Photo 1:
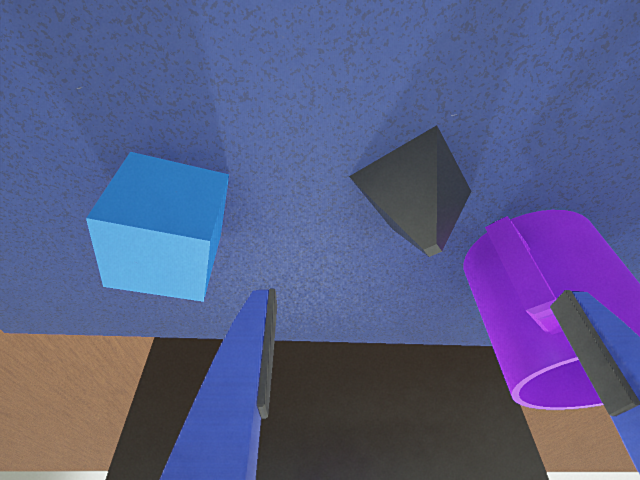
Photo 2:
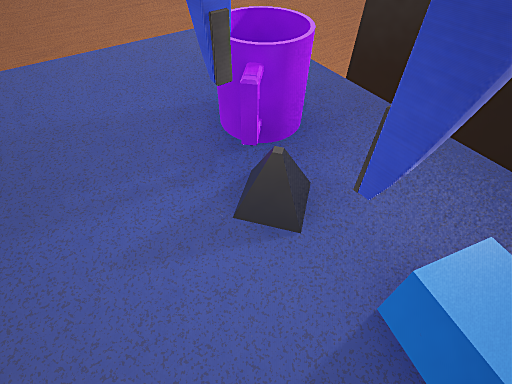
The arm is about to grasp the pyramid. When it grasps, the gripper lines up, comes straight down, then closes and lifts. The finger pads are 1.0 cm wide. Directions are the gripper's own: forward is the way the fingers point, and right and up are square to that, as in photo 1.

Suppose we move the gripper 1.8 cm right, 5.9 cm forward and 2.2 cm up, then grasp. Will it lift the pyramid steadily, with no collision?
No

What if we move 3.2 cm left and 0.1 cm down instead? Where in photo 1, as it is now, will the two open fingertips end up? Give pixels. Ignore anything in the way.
[178, 298] and [460, 299]

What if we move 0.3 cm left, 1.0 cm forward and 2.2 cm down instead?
[275, 306] and [509, 307]

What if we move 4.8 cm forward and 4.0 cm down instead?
[288, 261] and [470, 262]

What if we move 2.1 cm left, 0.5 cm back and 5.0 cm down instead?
[234, 374] and [453, 374]

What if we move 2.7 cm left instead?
[192, 296] and [476, 297]

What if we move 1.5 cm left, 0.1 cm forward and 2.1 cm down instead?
[241, 326] and [488, 327]

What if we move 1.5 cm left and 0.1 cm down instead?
[230, 297] and [510, 298]

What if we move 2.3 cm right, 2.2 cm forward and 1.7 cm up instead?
[346, 213] and [617, 216]
